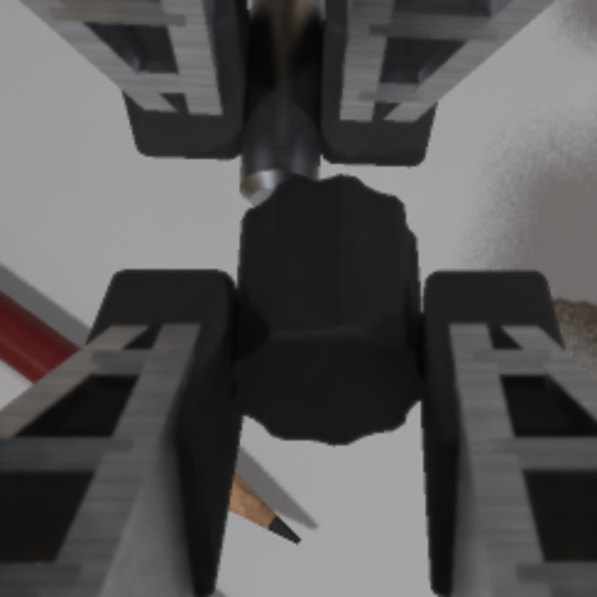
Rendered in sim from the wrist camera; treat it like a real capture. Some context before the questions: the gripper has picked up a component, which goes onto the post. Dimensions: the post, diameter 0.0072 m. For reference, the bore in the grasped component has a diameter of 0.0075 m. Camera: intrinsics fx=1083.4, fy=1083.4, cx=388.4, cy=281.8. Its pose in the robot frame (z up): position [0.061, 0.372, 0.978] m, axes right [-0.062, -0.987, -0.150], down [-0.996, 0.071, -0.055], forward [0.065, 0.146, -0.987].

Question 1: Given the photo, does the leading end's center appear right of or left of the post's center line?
Right
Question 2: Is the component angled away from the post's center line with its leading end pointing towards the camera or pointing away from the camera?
Away
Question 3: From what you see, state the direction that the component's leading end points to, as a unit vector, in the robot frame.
[0.78, 0.09, -0.62]
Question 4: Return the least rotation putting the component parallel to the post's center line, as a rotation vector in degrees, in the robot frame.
[-2, -18, -5]
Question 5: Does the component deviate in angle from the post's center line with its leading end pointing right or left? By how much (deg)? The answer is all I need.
Left, 1°
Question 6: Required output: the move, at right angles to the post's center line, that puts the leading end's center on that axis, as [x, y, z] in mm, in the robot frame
[0.5, 4.3, 1.2]
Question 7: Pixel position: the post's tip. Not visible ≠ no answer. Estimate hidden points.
(278, 201)
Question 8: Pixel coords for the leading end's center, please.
(328, 237)
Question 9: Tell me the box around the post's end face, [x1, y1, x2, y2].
[250, 187, 306, 214]
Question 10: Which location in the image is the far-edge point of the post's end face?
(279, 214)
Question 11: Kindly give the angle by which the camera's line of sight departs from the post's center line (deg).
61°
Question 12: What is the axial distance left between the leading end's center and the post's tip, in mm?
3.4 mm
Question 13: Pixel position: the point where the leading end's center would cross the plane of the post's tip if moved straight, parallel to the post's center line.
(328, 204)
